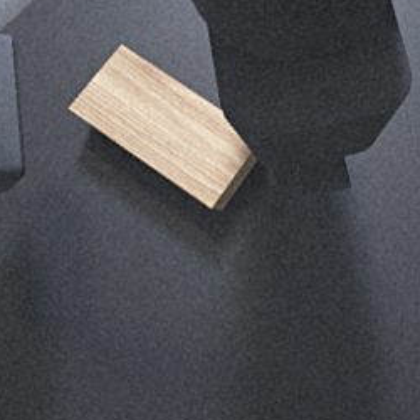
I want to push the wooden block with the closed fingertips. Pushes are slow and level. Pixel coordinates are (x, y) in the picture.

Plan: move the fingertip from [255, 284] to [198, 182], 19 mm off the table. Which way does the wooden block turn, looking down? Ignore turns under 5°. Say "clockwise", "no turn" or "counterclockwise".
no turn
